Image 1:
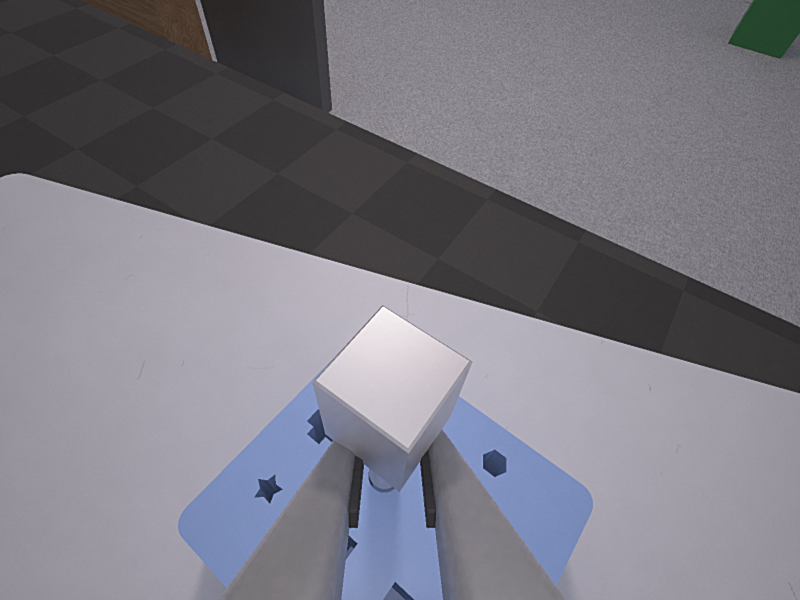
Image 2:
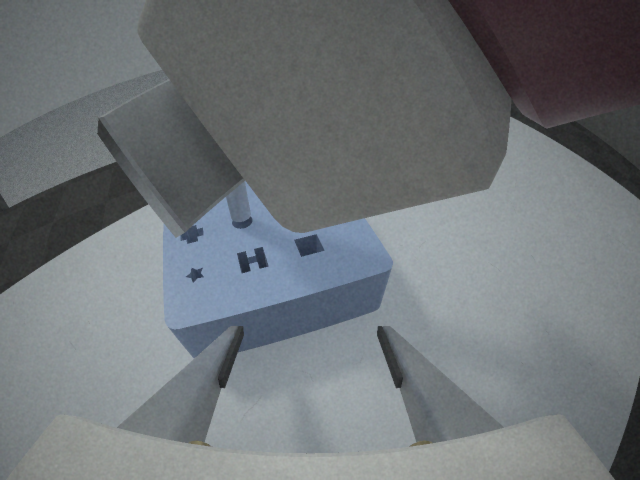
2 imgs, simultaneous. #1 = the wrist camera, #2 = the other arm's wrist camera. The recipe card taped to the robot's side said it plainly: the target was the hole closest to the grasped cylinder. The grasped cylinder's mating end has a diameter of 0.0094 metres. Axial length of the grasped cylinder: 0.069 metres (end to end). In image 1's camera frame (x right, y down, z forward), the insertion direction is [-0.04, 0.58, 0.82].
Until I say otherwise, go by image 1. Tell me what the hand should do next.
It's lined up and straight, so push it straight in.
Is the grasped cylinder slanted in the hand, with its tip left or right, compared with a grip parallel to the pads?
left
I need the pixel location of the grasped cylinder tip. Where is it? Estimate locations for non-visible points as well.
(384, 472)
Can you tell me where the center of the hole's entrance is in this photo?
(384, 475)
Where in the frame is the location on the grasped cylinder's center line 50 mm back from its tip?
(390, 410)
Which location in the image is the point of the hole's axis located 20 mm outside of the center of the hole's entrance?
(386, 456)
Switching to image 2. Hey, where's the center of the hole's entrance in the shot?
(242, 221)
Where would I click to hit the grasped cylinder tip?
(241, 215)
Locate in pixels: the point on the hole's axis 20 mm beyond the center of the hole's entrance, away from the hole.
(234, 187)
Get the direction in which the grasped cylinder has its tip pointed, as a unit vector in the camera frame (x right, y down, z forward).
[0.01, 0.68, 0.73]
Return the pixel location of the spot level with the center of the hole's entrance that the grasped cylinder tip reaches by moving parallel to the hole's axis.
(242, 221)
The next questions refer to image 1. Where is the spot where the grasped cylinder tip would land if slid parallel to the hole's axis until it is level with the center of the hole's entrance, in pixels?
(384, 475)
